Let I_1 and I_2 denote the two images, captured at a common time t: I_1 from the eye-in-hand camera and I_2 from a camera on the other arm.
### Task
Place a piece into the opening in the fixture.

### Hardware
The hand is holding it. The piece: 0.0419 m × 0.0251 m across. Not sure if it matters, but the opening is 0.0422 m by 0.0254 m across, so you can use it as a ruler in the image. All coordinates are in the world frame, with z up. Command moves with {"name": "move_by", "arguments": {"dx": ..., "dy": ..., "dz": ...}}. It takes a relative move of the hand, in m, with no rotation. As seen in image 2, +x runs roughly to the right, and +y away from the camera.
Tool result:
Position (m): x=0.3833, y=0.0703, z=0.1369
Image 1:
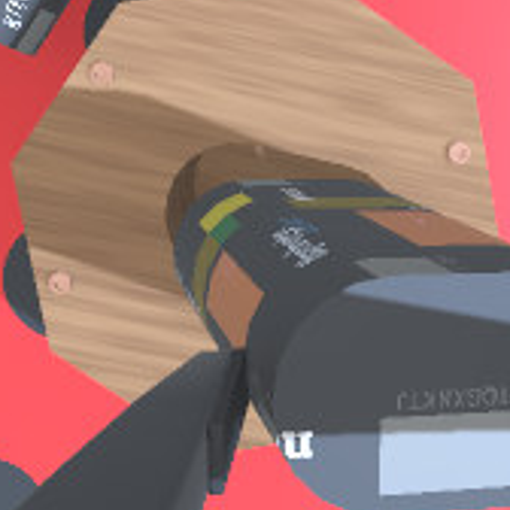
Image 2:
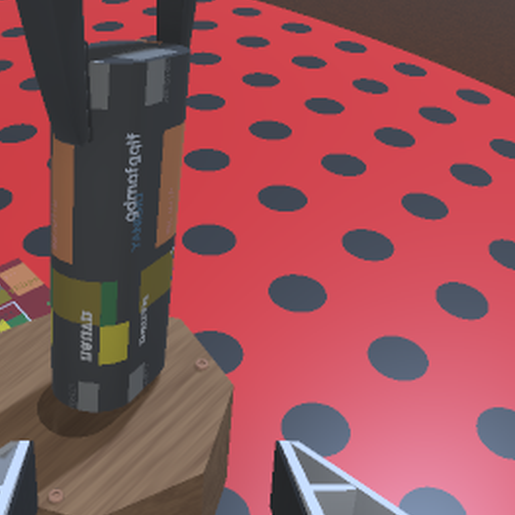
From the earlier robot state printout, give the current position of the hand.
x=0.3833, y=0.0703, z=0.1369
